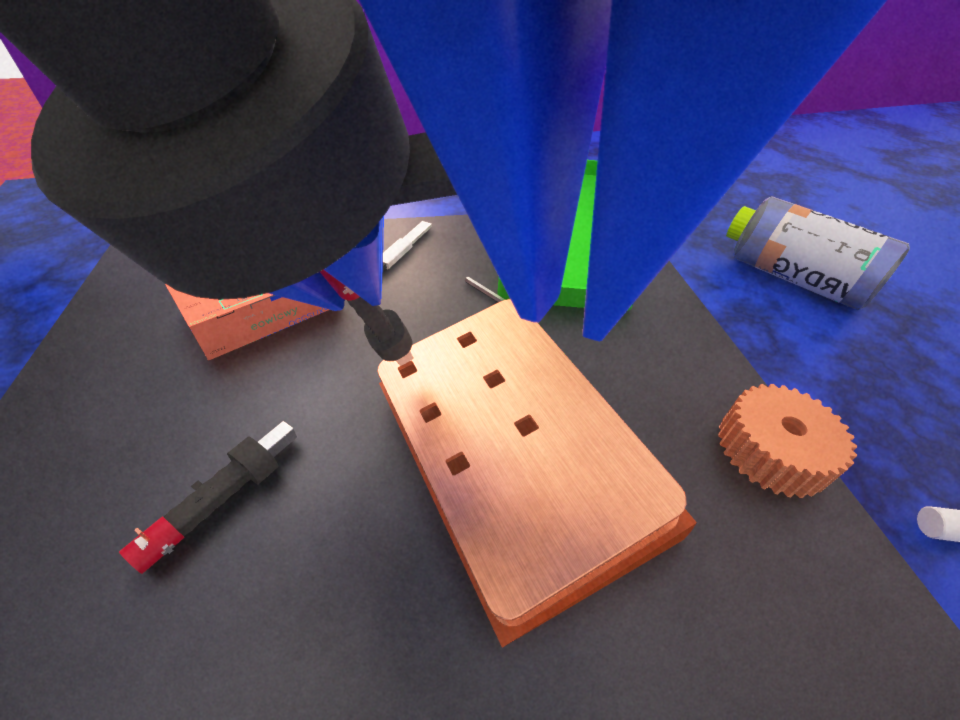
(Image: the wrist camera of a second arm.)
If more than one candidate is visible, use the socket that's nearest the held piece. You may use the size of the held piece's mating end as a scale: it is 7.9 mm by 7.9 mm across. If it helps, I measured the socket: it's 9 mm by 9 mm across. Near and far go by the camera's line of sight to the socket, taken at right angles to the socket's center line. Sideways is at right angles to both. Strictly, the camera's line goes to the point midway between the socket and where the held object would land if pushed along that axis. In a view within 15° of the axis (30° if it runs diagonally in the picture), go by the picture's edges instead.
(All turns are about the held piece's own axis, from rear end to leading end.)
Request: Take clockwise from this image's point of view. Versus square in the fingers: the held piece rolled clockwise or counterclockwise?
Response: counterclockwise

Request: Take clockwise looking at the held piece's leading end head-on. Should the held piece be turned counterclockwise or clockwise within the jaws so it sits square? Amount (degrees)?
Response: 25° counterclockwise
